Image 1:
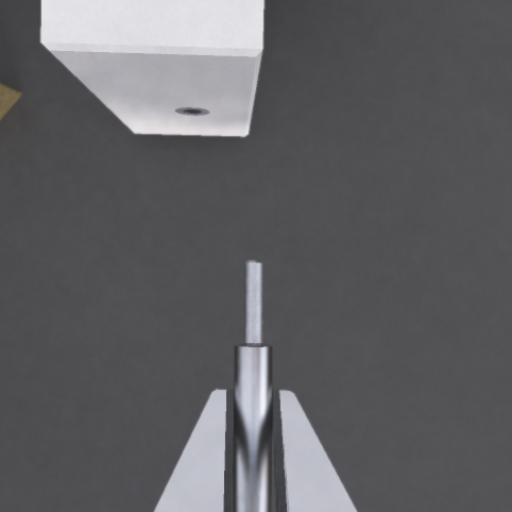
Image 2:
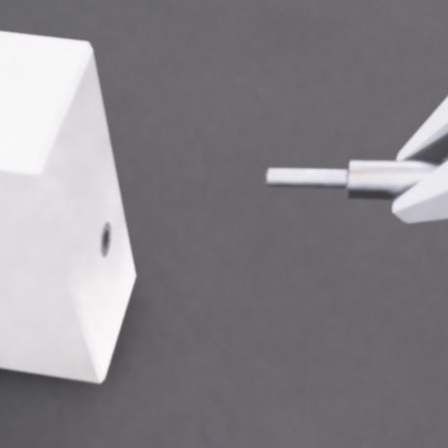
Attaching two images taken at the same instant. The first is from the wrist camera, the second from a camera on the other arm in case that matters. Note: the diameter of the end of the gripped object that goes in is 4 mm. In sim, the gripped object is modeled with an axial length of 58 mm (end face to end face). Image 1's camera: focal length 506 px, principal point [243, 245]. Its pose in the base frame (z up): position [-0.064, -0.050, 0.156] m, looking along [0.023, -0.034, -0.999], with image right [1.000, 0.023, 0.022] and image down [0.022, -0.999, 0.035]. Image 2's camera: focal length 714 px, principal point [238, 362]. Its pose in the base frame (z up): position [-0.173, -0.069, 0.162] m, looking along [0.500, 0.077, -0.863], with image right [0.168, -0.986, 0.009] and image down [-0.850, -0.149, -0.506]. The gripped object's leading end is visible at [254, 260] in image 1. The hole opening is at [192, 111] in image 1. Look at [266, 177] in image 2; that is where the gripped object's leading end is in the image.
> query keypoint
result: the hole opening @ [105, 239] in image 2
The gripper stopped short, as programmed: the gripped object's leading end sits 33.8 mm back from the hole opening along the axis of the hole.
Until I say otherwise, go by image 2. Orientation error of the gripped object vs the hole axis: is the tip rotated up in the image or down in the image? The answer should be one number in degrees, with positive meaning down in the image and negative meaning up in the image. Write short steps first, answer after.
Tip at [266, 177]
30 mm back along its center line: [407, 180]
If it were straight, that would be at [404, 195]
The difference has a component of 14.3 px up in the image
At about 4.87 px/mm, that's 14.3 / 4.87 = 2.9 mm
Its rear end leans asin(2.9 / 30) = 6° that way, so its tip points down in the image
Answer: 6
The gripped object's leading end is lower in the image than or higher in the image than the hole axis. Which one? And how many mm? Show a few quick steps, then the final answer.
Tip at [266, 177], hole at [105, 239]
Gap along the axis ≈ 33.8 mm
Pushed straight in, it lands at [116, 157]
Its miss has a component of 82.6 px up in the image
Scale that way ≈ 4.57 px/mm
Offset = 82.6 / 4.57 = 18.1 mm
Answer: higher, 18.1 mm
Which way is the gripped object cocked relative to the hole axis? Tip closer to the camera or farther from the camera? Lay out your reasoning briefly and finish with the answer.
If it were straight, the gripped object would be seen about 86° from end-on
It's seen about 80° from end-on
Its rear end leans 86 - 80 = 6° closer to the camera, so its tip points farther from the camera
Answer: farther
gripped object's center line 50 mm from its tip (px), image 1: [251, 504]
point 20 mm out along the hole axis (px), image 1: [190, 197]
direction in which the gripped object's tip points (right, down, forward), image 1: [0.01, -0.99, 0.10]
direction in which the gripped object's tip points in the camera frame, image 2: [-0.98, -0.07, 0.19]
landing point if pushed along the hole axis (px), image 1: [258, 101]
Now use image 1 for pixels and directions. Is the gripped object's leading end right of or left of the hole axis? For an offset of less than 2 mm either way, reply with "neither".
right
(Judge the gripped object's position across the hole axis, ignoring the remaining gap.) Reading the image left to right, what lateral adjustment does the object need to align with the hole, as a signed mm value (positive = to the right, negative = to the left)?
-14.5 mm
